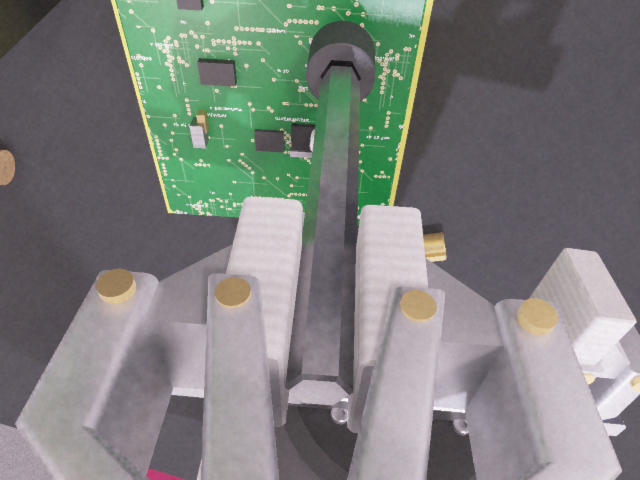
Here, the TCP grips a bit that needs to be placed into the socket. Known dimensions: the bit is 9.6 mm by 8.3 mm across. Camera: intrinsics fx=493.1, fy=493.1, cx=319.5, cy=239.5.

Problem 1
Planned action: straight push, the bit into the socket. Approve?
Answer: Yes. It's lined up and straight, so slide it straight in.
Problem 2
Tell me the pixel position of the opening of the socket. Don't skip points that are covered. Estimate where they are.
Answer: (340,77)
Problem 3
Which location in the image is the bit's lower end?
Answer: (340,81)
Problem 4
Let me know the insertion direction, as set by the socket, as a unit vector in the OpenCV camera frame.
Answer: [0.06, -0.73, 0.68]
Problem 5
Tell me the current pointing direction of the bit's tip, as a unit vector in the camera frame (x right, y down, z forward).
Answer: [0.06, -0.74, 0.67]
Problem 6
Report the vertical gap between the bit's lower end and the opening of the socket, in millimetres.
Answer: 1.9
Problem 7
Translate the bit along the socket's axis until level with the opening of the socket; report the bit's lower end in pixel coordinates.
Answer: (340,77)
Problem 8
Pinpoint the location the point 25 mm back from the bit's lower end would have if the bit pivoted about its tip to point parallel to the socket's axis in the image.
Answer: (336,142)
